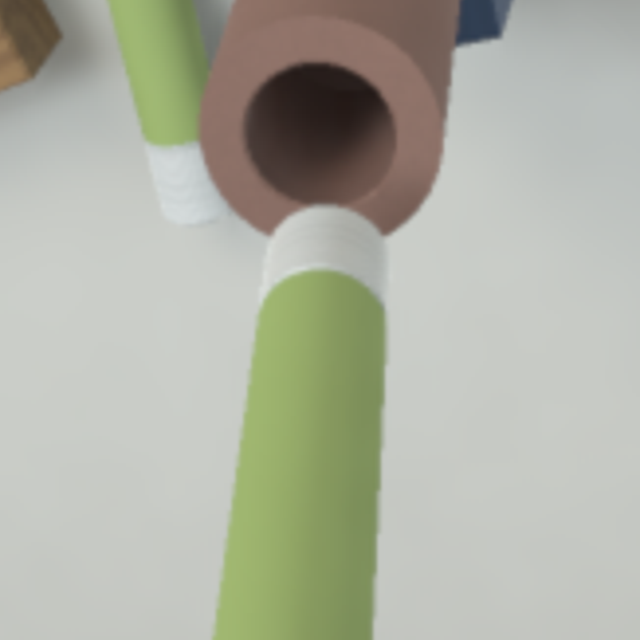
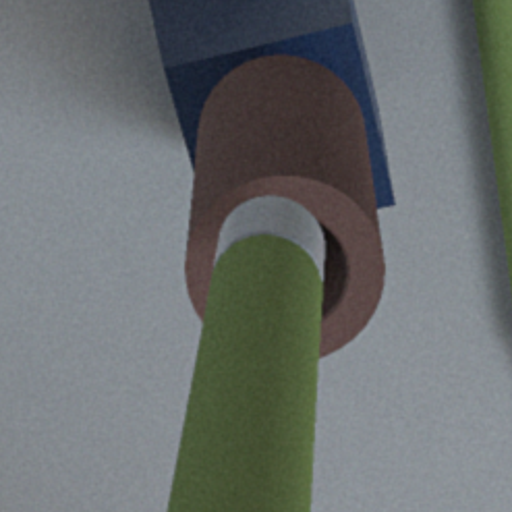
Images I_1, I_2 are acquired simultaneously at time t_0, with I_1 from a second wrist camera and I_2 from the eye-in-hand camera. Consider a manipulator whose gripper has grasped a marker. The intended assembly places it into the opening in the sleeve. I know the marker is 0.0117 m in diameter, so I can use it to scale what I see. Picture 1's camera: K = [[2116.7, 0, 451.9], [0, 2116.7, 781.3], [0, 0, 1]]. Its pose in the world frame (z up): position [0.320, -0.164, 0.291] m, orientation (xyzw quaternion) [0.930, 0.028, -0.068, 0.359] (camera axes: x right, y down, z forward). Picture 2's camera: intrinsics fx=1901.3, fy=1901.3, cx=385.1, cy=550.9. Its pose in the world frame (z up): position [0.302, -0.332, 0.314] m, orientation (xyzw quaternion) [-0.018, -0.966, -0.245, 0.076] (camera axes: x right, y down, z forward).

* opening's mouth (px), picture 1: [320, 138]
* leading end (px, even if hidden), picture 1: [328, 258]
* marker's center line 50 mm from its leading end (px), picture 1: [299, 568]
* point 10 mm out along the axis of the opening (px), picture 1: [310, 184]
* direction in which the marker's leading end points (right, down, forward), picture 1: [0.00, -0.66, 0.75]
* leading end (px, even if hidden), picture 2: [271, 243]
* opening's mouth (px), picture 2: [285, 272]
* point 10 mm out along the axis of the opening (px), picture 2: [286, 305]
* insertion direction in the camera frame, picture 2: [-0.05, -0.50, 0.87]
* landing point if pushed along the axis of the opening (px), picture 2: [271, 212]
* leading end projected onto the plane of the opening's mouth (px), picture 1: [337, 210]
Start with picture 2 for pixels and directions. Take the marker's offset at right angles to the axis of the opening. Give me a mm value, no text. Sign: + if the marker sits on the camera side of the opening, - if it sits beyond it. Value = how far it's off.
7
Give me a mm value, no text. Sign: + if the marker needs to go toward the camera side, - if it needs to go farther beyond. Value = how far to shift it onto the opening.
-7
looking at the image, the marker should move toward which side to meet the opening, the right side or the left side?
the right side
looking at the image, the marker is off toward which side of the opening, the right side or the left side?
the left side
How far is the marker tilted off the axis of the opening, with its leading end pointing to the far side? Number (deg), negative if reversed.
0
